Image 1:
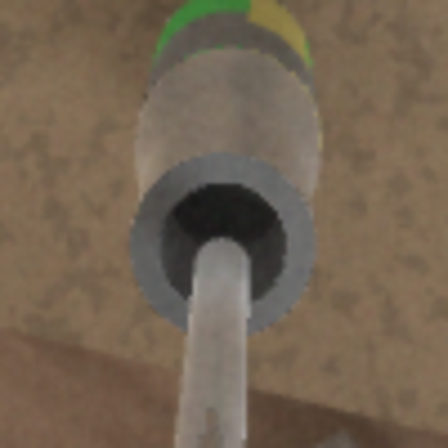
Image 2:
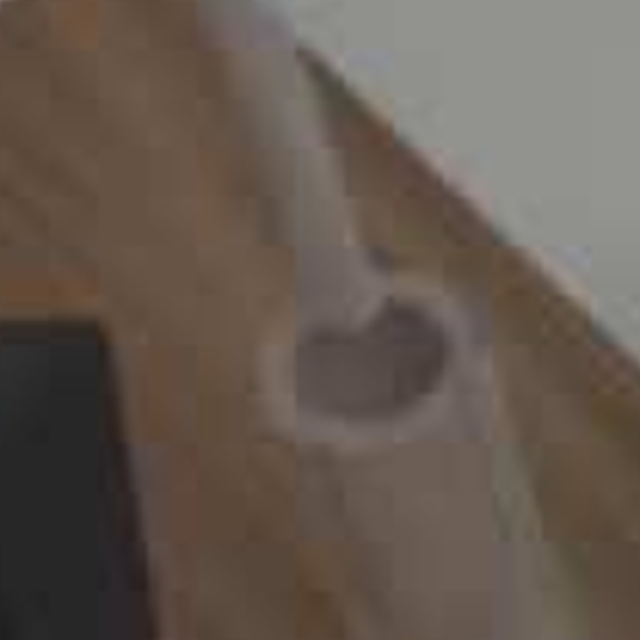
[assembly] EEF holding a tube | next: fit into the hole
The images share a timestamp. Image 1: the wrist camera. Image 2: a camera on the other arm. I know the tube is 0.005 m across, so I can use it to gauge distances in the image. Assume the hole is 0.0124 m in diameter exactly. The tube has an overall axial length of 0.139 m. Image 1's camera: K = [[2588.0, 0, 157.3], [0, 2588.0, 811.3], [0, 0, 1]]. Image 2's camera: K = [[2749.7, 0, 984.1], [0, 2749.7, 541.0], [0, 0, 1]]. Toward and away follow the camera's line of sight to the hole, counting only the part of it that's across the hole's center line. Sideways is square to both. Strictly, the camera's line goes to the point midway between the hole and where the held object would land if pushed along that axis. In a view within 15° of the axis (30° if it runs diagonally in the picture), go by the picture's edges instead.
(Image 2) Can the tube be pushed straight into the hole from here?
Yes. It's lined up and straight, so guide it straight in.
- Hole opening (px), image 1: (222, 247)
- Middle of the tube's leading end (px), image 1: (221, 265)
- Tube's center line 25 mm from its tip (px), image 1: (217, 324)
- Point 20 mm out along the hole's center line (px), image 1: (220, 291)
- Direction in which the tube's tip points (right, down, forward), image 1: [0.04, -0.40, 0.92]
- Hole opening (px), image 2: (369, 359)
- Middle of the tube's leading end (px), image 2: (347, 304)
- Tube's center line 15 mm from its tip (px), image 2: (299, 166)
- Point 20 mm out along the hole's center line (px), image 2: (307, 182)
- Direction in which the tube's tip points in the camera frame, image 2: [0.04, 0.59, 0.81]
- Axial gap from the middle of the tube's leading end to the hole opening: 6.9 mm
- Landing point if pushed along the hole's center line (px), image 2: (368, 362)
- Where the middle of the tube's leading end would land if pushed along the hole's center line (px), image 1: (222, 250)
